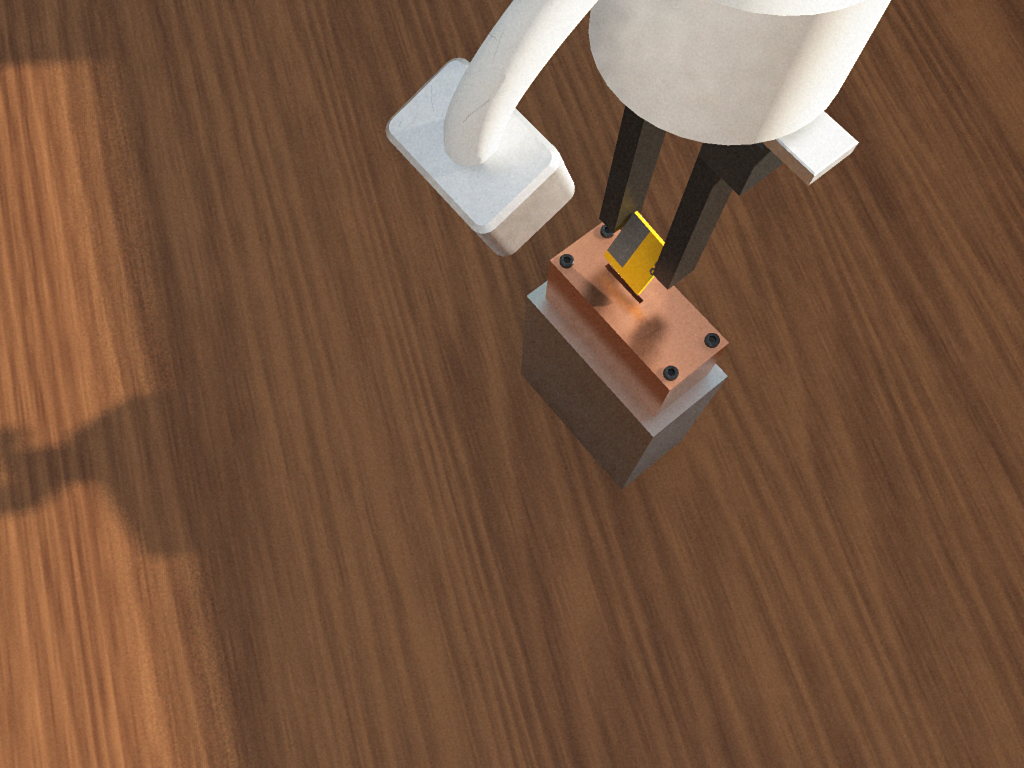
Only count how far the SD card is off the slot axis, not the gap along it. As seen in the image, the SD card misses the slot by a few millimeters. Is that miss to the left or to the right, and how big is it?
To the left, 2.2 mm
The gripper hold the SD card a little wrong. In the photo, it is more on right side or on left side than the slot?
Left side
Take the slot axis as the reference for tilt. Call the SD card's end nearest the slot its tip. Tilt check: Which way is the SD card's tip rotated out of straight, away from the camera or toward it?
The tip is rotated 13.1° toward the camera.
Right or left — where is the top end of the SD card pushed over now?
It is pushed over to the right.
